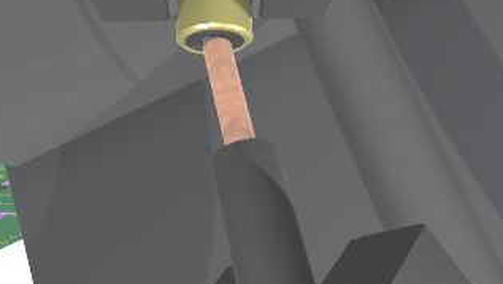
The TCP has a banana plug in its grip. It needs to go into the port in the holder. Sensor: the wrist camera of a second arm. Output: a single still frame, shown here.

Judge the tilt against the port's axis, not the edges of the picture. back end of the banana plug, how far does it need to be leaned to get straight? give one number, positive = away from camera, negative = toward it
+14°

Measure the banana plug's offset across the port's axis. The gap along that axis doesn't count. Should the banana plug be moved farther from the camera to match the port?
Yes

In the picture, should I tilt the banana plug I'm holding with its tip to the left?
No
